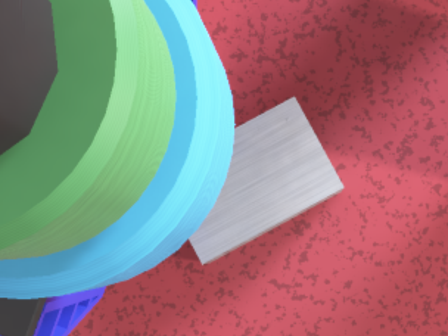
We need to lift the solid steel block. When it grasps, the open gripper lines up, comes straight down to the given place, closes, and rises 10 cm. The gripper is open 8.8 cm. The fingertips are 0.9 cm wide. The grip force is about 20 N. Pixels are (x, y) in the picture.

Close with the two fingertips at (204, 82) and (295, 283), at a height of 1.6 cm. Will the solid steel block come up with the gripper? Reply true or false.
true
